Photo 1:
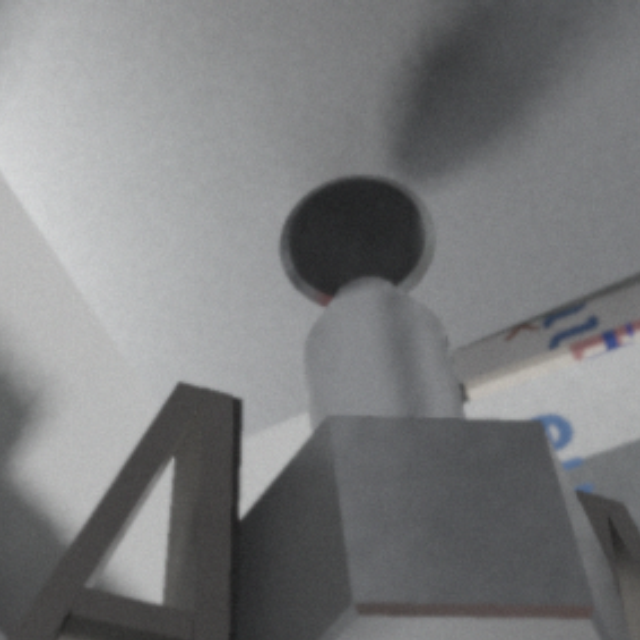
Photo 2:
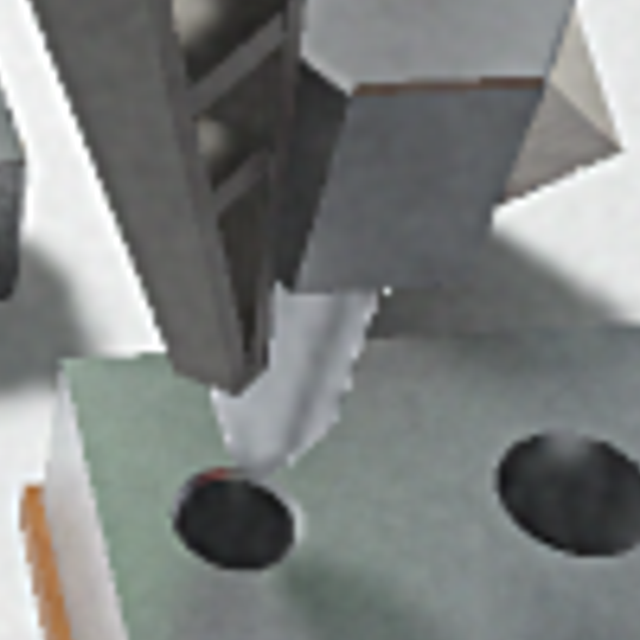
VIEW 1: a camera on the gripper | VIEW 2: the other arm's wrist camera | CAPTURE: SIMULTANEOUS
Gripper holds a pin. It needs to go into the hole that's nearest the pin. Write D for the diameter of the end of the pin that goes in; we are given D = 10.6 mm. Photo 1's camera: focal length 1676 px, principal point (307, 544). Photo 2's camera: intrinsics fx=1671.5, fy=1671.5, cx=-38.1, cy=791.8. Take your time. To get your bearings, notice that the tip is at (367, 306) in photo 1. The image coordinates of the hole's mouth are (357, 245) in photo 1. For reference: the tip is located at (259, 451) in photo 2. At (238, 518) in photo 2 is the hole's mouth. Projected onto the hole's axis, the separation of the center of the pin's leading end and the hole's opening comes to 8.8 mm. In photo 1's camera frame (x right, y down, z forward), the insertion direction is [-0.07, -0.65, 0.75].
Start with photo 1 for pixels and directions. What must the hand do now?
It's lined up and straight, so push it straight in.
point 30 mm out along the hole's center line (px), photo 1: (399, 484)
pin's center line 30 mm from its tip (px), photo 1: (414, 575)
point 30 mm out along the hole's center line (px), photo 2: (315, 263)
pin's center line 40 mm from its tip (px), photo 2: (383, 42)
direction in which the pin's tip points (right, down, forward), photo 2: [-0.06, 0.51, 0.86]
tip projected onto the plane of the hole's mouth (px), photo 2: (238, 517)
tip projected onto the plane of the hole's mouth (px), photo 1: (356, 244)
